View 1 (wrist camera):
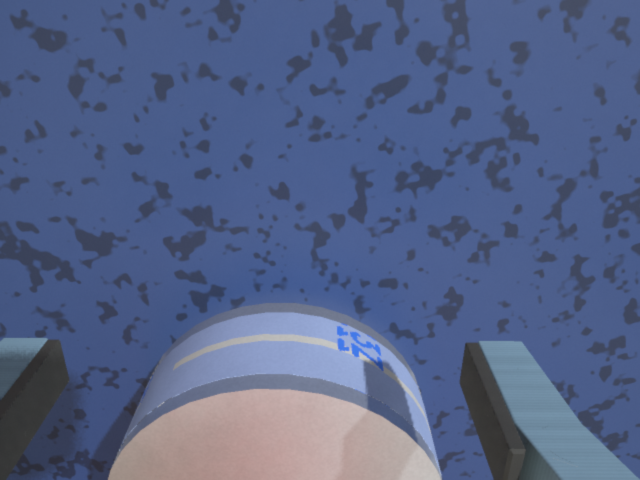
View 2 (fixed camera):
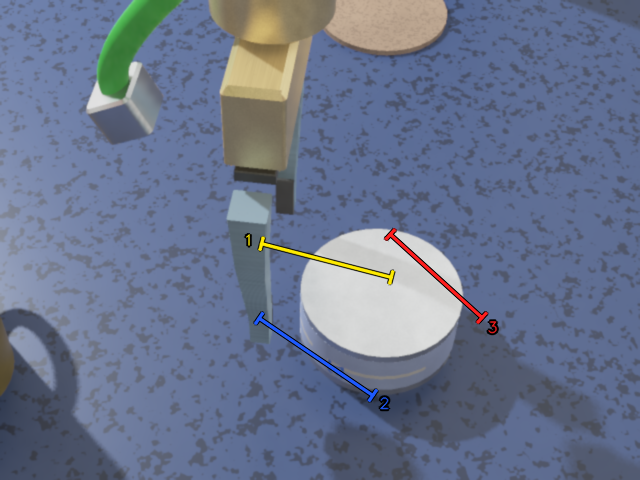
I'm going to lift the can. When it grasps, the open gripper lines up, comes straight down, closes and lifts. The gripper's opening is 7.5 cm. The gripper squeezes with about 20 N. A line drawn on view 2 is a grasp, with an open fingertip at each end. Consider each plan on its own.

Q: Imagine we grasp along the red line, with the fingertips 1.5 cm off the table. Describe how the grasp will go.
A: It slips out as the fingers close.

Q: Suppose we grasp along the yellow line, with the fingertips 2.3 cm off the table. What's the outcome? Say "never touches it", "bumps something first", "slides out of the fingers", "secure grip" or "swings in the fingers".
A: bumps something first
